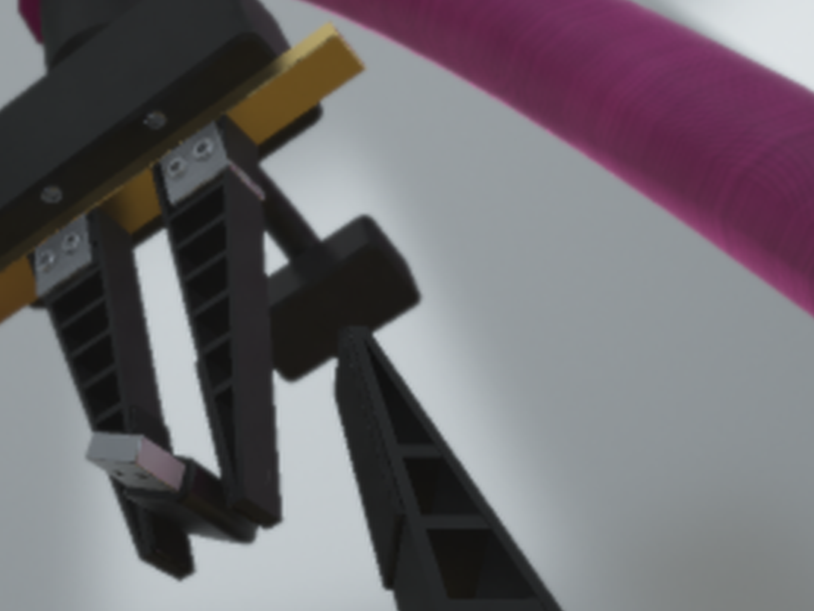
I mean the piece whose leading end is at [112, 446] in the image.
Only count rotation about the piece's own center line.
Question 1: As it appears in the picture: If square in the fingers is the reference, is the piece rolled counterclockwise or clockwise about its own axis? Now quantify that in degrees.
Clockwise, 32 degrees
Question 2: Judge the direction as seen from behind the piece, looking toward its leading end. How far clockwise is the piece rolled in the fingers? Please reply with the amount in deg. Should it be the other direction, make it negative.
-32
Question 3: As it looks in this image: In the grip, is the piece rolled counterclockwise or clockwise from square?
Clockwise
